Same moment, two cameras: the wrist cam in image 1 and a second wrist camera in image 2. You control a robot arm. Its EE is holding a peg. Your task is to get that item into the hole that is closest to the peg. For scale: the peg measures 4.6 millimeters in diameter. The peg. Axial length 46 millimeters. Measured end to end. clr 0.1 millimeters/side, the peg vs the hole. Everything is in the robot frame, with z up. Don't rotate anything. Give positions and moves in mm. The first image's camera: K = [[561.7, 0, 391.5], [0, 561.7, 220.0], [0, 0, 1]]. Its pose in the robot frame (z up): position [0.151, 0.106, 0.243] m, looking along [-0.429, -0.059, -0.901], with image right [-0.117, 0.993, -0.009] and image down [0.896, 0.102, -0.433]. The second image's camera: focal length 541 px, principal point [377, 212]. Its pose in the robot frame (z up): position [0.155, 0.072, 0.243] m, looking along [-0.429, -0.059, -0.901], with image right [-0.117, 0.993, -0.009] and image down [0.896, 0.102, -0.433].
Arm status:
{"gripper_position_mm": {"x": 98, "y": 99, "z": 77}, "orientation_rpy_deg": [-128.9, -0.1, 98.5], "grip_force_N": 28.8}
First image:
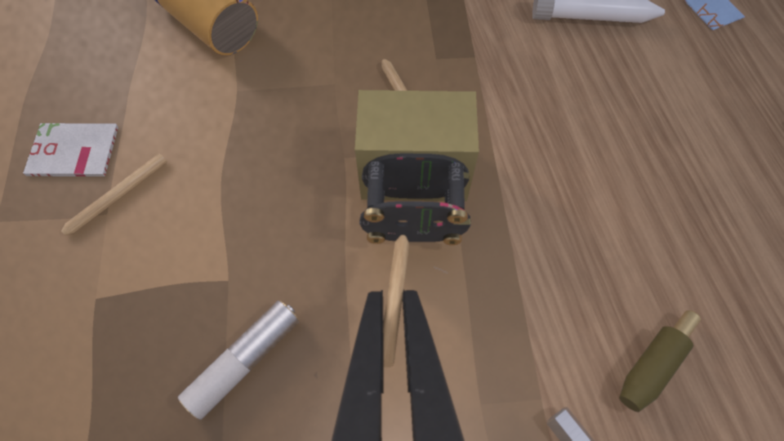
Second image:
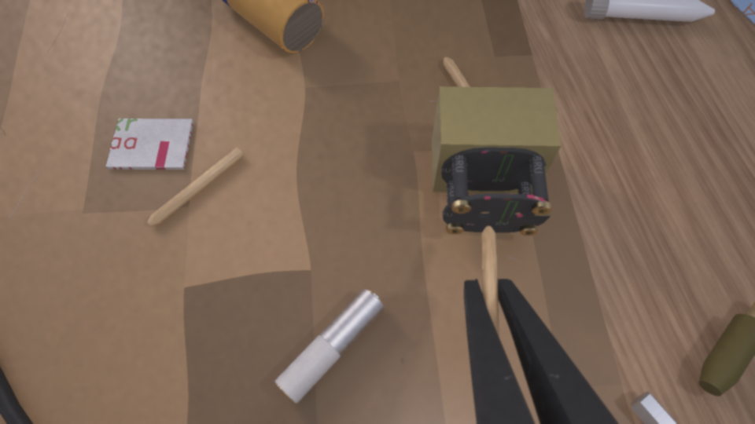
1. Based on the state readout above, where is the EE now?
{"x": 98, "y": 99, "z": 77}
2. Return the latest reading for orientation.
[-128.9, -0.1, 98.5]
